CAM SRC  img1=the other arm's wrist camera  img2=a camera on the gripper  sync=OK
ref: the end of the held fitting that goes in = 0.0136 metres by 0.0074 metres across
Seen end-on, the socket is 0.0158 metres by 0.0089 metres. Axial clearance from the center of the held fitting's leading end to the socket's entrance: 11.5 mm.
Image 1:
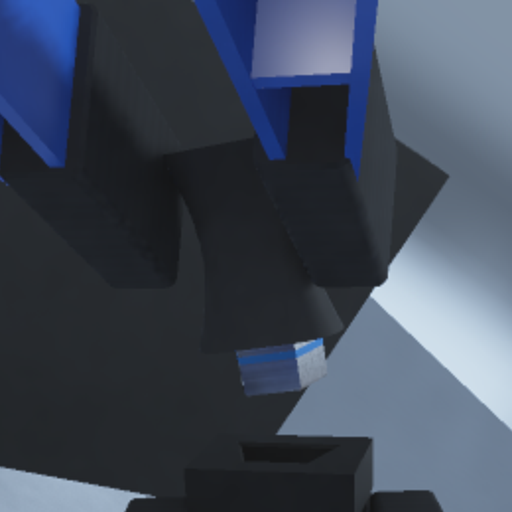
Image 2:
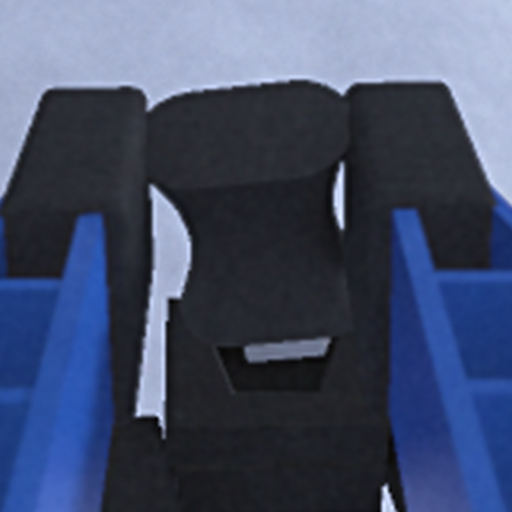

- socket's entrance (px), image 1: [281, 452]
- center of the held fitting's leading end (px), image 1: [279, 387]
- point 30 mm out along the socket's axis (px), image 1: [273, 253]
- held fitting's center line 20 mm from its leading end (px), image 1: [255, 248]
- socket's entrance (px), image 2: [275, 359]
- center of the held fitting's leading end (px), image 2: [285, 332]
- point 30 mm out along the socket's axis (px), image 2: [275, 197]
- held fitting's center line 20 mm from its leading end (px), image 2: [261, 223]
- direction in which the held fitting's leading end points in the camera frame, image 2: [0.14, 0.59, 0.79]
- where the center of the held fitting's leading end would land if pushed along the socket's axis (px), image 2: [285, 389]
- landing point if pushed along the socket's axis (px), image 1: [282, 461]
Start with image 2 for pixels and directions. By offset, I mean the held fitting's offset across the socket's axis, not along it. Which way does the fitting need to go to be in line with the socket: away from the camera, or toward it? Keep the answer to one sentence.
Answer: It needs to go away from the camera.
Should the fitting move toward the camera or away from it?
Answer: away
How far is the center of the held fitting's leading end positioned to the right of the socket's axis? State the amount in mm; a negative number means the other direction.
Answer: 1
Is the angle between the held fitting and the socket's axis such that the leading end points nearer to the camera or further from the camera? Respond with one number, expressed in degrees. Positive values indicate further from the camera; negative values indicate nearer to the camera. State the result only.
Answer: 1
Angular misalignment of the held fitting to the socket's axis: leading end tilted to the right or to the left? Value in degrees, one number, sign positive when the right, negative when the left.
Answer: 8
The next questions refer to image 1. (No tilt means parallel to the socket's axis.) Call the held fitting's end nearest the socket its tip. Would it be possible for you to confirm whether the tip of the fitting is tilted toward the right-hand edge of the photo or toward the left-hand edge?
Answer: It is tilted toward the right-hand edge.
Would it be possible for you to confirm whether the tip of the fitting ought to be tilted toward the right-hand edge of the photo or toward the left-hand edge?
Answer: It ought to be tilted toward the left-hand edge.
